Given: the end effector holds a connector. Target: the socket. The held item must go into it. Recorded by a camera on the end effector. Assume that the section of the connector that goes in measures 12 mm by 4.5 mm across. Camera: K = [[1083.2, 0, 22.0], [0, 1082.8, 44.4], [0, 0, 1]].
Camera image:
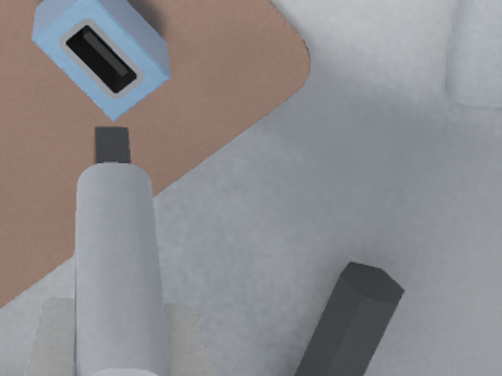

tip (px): (109, 162)
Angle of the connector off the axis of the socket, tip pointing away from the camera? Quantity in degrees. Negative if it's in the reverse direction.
-4.8
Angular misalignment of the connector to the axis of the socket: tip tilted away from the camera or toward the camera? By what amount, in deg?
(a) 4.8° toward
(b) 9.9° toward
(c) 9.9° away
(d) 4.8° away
a
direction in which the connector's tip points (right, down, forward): [0.04, -0.49, 0.87]
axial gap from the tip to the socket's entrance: 0.0307 m
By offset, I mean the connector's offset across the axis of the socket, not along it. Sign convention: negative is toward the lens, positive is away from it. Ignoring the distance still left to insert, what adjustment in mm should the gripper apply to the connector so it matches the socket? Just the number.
-1.0
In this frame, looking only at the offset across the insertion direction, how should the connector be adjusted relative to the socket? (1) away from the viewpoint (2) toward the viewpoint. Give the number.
2
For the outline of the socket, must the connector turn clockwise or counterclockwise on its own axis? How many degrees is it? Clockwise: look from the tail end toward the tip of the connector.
43.8° counterclockwise
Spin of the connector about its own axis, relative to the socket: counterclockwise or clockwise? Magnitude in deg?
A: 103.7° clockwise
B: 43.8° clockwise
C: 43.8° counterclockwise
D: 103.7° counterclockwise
B
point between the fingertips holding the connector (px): (117, 322)
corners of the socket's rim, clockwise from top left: (64, 42), (87, 23), (138, 76), (115, 94)
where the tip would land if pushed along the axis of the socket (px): (107, 65)
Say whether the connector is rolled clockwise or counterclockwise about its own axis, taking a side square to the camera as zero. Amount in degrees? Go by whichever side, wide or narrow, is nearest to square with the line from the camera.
4.9° clockwise
